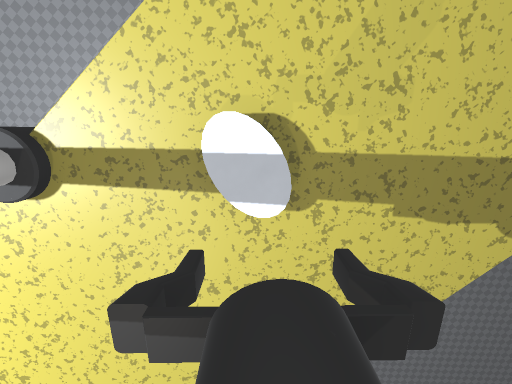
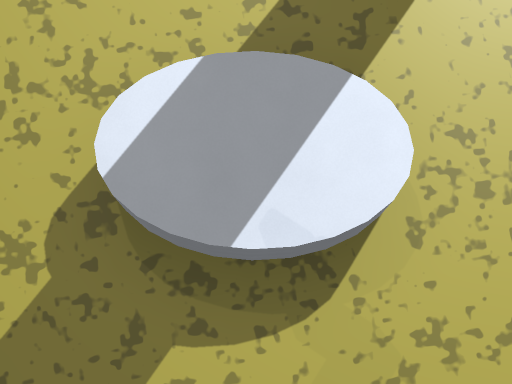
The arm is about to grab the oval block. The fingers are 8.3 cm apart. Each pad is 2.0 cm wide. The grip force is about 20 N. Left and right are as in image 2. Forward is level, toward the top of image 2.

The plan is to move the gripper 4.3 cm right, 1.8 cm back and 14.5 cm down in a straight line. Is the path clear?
No.
